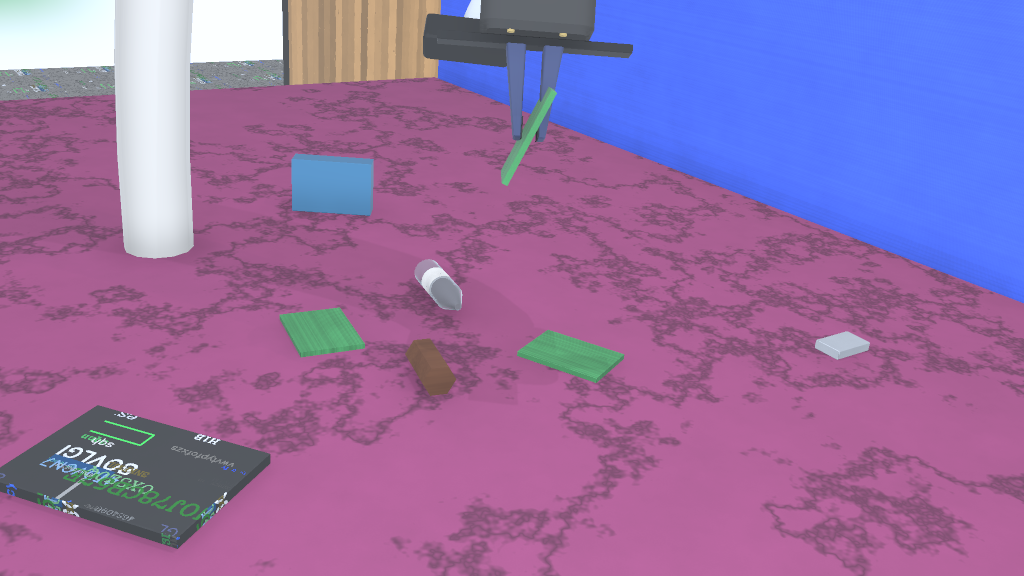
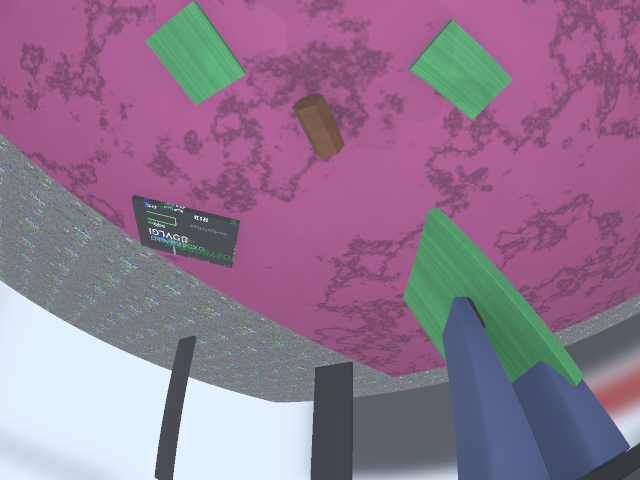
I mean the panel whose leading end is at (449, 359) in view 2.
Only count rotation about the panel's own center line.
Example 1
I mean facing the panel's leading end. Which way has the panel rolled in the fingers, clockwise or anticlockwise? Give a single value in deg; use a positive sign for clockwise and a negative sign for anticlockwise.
24
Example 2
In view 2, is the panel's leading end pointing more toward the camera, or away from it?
Away
